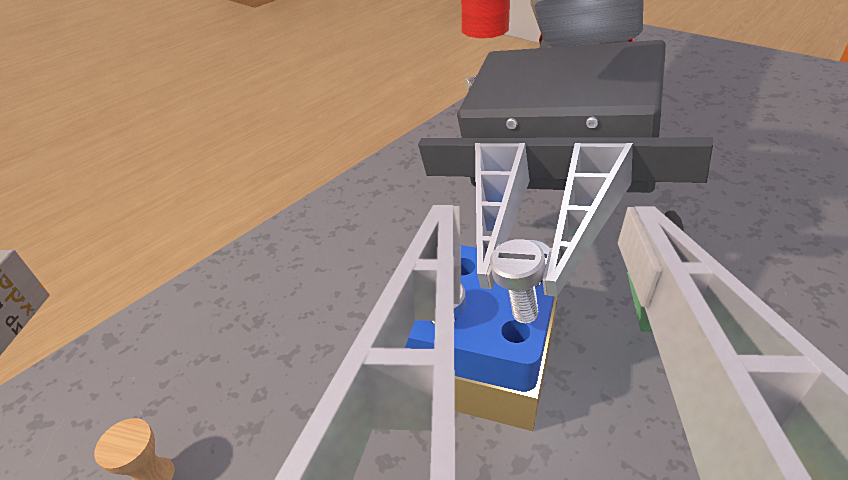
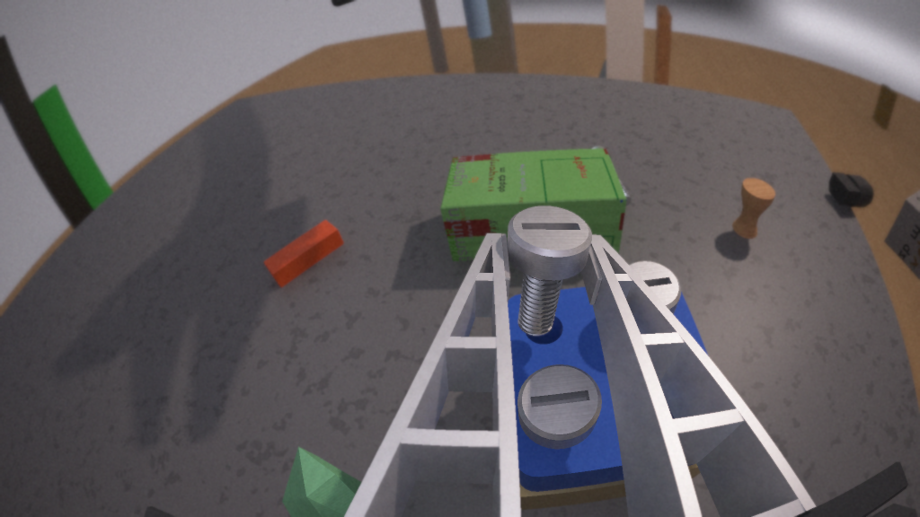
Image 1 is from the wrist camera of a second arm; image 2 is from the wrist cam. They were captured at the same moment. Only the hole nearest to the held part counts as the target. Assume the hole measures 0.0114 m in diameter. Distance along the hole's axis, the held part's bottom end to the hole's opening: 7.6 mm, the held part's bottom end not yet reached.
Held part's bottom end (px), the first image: (525, 313)
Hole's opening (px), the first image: (515, 331)
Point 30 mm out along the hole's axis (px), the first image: (519, 278)
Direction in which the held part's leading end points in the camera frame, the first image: [0.22, 0.71, 0.66]
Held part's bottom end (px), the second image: (535, 323)
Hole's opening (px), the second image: (543, 328)
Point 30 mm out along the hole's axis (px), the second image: (543, 255)
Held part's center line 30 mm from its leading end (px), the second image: (549, 234)
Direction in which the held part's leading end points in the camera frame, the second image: [0.02, 0.77, 0.64]
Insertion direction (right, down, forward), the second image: [0.16, 0.71, 0.68]
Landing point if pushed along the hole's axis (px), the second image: (535, 338)
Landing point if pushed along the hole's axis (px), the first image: (524, 326)
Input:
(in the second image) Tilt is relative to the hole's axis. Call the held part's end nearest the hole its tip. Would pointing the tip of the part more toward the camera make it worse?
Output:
Yes
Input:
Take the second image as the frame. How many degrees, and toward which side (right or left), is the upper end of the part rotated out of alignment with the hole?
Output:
7.4° to the right
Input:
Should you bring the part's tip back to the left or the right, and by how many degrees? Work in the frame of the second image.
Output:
The right, 7.4°
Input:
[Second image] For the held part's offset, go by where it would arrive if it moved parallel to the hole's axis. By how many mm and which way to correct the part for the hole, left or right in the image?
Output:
2.5 mm right
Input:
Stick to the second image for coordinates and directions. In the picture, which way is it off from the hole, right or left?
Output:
left
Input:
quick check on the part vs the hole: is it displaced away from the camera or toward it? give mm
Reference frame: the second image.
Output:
toward the camera, 3.7 mm
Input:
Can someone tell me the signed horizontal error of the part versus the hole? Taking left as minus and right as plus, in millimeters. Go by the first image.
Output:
+3.3 mm
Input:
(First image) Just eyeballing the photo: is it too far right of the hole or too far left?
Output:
It's too far right.
